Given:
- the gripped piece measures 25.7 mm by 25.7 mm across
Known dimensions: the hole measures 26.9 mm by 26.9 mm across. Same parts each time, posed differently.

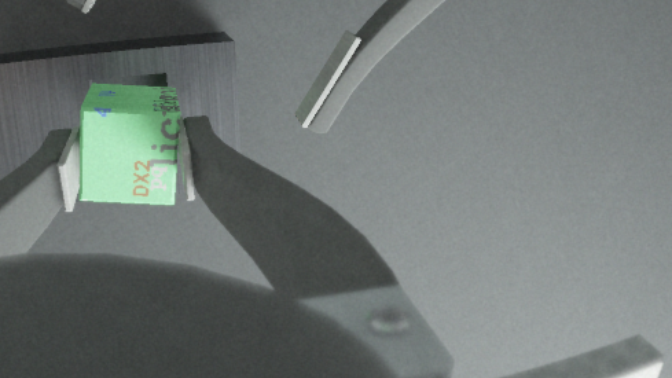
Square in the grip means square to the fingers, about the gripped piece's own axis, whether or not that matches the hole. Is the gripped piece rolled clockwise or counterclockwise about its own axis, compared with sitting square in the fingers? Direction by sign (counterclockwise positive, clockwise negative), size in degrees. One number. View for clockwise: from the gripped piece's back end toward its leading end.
-9
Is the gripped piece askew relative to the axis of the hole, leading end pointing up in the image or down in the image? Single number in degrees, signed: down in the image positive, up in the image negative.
0
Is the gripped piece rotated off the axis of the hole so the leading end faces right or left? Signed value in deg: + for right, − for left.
0
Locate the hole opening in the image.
[131, 114]
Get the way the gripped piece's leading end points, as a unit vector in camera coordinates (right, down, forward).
[-0.11, -0.30, 0.95]

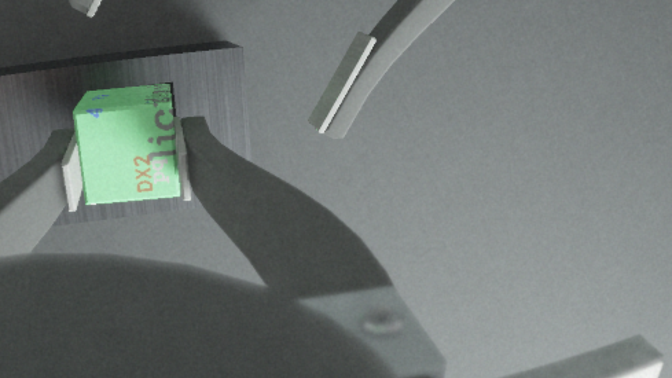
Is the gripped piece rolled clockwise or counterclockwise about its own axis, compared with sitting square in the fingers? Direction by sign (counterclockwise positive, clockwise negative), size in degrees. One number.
0
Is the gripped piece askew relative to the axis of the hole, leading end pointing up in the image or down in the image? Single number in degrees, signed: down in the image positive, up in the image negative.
0
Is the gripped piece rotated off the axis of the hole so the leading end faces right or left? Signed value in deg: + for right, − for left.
+4
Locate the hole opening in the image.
[136, 126]
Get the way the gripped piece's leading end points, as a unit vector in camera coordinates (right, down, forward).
[-0.09, -0.26, 0.96]

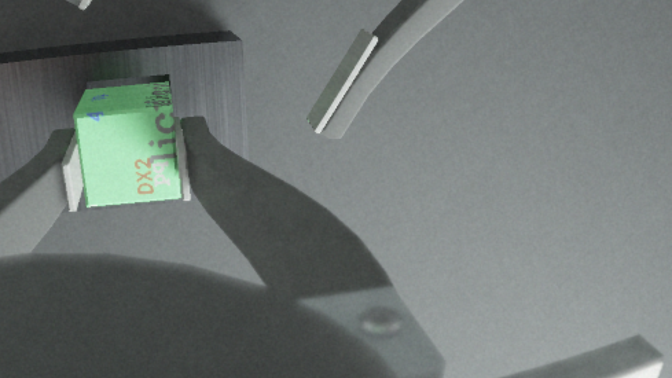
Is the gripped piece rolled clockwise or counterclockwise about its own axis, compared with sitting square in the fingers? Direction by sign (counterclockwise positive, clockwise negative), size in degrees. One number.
0
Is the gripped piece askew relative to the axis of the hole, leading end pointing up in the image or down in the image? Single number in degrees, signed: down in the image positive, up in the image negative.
0
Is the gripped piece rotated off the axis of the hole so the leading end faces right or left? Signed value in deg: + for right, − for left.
0
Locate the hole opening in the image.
[131, 118]
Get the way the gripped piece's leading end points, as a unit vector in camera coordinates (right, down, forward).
[-0.11, -0.30, 0.95]

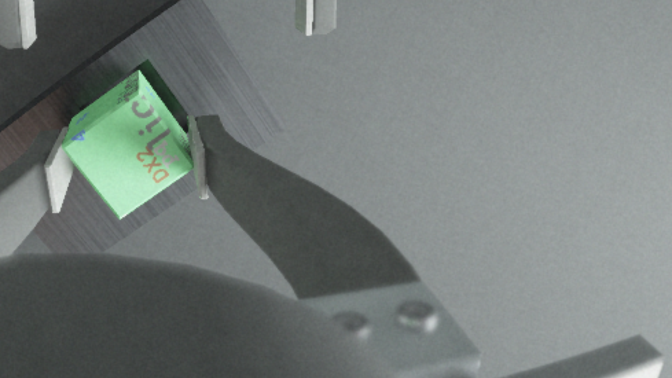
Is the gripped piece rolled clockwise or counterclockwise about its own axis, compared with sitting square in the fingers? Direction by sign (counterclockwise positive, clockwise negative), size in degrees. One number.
+30
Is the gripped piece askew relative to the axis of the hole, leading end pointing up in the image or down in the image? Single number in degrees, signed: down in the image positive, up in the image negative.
+1
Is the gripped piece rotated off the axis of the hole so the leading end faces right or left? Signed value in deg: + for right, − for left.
-1
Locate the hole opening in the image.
[137, 117]
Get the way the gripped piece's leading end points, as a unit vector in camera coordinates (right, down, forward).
[-0.13, -0.29, 0.95]

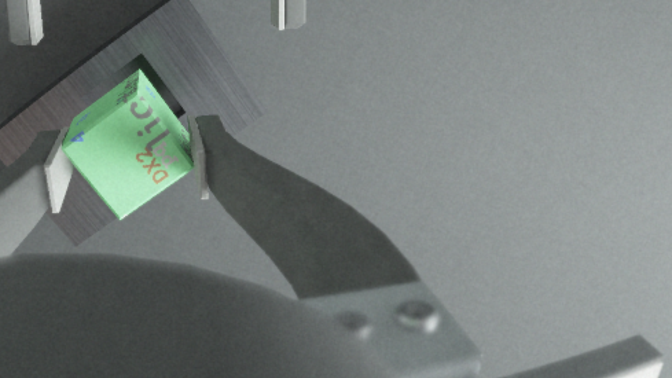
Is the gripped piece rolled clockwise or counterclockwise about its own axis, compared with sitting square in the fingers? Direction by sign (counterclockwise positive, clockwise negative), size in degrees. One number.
+31
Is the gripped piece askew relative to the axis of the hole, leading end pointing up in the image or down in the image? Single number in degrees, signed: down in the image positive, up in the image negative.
0
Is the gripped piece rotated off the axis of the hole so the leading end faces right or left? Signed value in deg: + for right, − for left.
0
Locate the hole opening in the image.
[133, 105]
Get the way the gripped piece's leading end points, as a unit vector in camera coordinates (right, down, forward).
[-0.11, -0.30, 0.95]

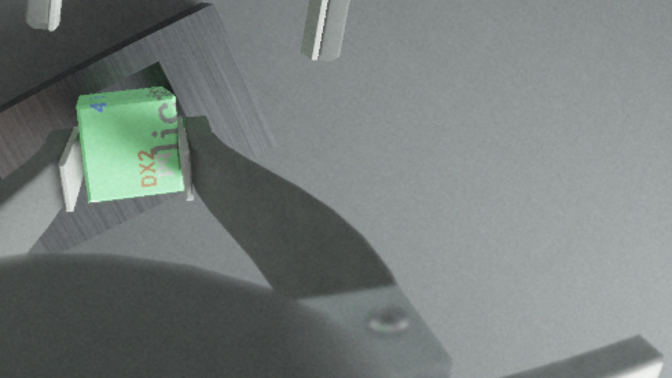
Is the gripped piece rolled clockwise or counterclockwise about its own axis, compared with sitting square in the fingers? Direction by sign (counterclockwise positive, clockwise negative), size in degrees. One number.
0
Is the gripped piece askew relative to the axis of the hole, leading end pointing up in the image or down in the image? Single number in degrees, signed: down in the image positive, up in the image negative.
+5
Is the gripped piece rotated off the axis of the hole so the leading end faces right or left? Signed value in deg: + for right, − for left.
-3
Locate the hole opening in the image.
[140, 115]
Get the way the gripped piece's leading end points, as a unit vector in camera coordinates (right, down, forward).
[-0.20, -0.18, 0.96]

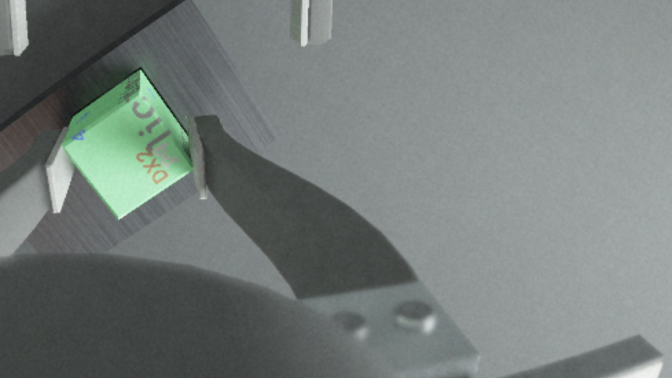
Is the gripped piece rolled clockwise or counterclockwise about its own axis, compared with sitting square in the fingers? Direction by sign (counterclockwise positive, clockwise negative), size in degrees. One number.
+30
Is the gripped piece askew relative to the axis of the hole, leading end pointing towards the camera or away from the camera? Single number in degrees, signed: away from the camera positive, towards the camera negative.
0
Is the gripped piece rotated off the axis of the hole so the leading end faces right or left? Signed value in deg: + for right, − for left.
-1
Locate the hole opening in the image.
[130, 125]
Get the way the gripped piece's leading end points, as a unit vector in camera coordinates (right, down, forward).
[-0.12, -0.29, 0.95]

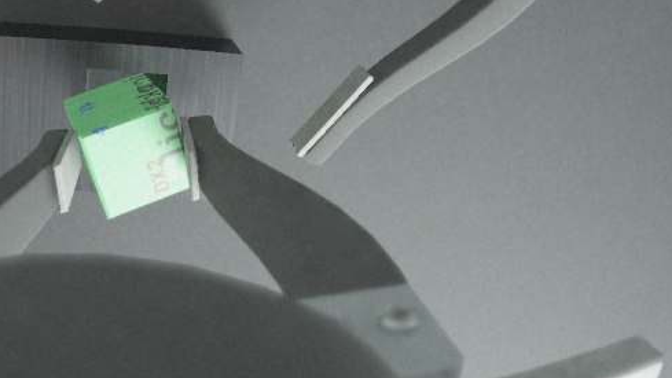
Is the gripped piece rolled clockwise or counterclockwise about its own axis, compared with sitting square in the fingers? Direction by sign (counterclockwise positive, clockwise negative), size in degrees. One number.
+10
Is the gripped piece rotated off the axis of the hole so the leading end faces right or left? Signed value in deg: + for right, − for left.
-15
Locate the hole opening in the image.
[124, 110]
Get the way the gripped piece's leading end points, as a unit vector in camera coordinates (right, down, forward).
[-0.36, -0.36, 0.86]
